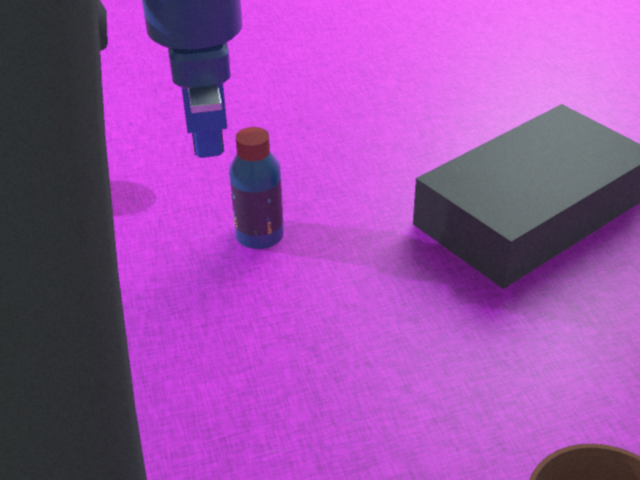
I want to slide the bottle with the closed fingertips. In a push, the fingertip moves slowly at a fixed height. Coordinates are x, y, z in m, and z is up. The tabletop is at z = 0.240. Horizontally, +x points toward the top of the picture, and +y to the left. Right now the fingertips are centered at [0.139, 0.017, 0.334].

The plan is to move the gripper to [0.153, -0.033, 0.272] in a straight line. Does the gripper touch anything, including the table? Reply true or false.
true
